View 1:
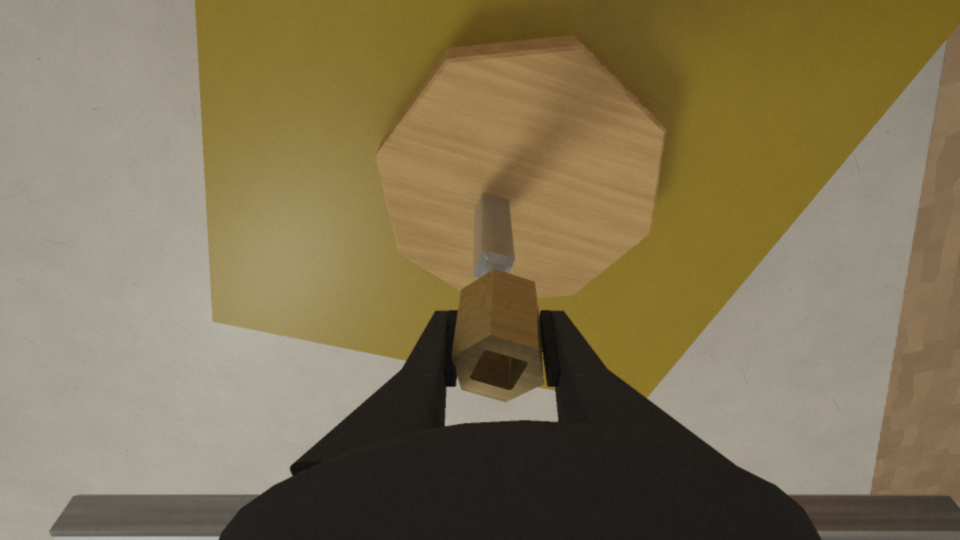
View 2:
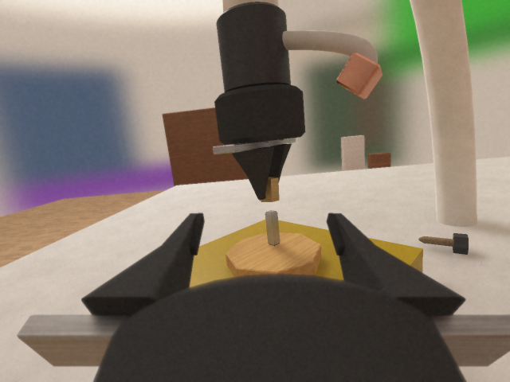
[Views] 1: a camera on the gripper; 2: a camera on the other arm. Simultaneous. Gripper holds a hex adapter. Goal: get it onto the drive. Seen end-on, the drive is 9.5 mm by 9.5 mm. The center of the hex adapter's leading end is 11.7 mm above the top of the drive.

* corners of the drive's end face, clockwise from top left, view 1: (484, 257), (512, 264), (502, 285), (476, 279)
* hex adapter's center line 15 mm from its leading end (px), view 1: (499, 344)
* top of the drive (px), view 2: (271, 211)

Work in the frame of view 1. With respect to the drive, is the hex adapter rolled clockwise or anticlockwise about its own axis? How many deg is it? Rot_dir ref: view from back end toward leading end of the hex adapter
3 degrees clockwise

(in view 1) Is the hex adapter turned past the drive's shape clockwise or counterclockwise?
clockwise
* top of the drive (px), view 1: (493, 271)
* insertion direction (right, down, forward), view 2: [0.10, 0.98, 0.19]

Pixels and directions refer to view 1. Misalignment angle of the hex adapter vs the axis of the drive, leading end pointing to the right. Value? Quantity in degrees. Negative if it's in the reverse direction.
3
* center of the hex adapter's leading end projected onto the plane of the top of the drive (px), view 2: (270, 211)
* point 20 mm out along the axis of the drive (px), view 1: (496, 323)
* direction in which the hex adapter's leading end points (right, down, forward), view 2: [0.06, 0.99, 0.15]
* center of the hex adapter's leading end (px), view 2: (269, 200)
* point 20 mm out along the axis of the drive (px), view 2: (269, 192)
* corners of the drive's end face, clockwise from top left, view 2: (265, 211), (270, 209), (276, 210), (271, 212)
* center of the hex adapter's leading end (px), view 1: (500, 301)
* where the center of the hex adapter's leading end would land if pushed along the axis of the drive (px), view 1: (499, 272)
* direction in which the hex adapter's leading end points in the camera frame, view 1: [0.06, -0.59, 0.80]
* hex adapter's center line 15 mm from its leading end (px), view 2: (268, 185)
